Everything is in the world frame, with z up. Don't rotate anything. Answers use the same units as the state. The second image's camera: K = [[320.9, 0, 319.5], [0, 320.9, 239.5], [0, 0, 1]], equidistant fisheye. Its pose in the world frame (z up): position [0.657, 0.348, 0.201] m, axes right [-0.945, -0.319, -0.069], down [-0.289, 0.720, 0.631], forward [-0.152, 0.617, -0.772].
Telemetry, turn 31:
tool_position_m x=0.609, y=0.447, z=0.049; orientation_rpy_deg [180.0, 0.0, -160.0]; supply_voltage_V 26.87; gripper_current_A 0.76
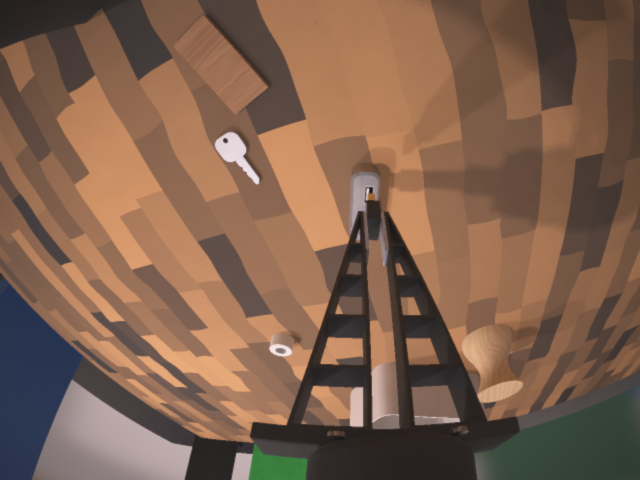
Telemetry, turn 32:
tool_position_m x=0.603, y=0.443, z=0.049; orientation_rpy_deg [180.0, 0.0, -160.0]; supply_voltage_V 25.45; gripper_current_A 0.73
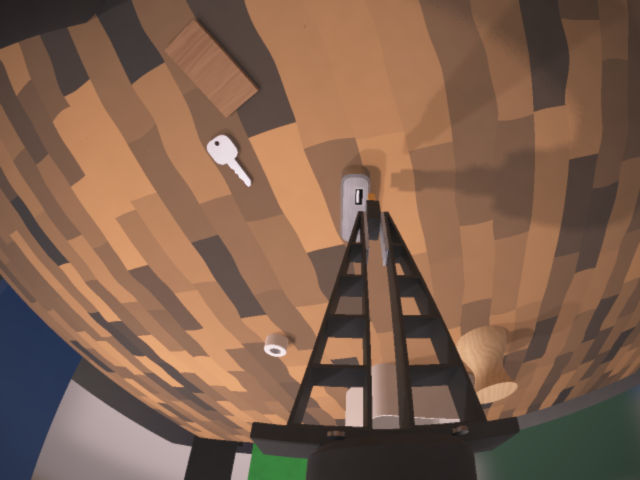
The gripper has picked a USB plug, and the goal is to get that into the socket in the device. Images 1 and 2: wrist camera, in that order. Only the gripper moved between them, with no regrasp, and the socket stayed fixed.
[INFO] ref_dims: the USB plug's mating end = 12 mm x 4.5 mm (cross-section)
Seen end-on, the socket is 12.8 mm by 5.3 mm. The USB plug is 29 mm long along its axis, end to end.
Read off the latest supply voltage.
25.45 V

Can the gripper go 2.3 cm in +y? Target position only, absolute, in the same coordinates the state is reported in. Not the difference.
x=0.603, y=0.466, z=0.049
